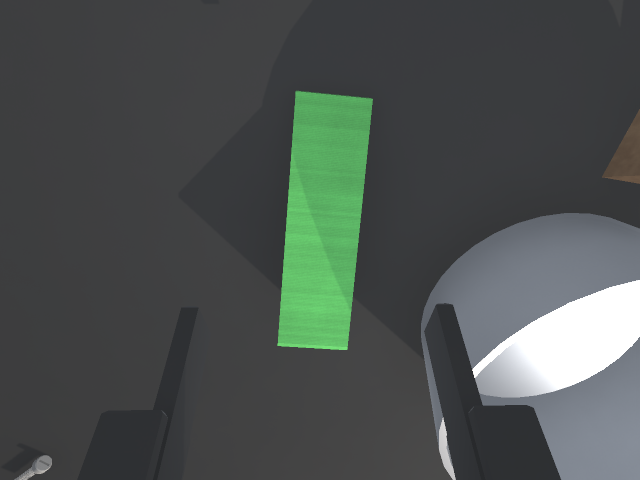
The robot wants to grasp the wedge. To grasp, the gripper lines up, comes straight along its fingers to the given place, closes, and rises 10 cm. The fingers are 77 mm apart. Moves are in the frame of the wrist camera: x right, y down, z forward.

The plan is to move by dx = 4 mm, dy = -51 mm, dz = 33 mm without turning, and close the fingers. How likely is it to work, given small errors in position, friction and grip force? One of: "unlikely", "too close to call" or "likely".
too close to call
